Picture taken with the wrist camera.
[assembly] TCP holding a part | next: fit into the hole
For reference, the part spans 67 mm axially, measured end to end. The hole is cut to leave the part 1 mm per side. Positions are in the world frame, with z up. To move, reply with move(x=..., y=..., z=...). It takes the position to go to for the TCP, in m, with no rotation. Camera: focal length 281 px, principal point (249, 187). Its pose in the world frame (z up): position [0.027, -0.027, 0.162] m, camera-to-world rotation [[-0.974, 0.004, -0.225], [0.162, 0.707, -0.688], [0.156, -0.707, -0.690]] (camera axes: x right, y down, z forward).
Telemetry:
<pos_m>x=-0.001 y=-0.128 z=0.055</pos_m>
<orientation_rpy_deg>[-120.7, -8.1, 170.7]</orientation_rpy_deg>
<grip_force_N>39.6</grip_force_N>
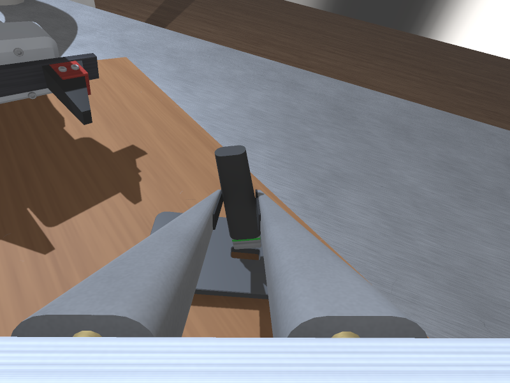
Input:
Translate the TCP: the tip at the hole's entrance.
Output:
move(x=-0.001, y=-0.128, z=0.046)

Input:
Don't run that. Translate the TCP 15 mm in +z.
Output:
move(x=-0.001, y=-0.128, z=0.070)
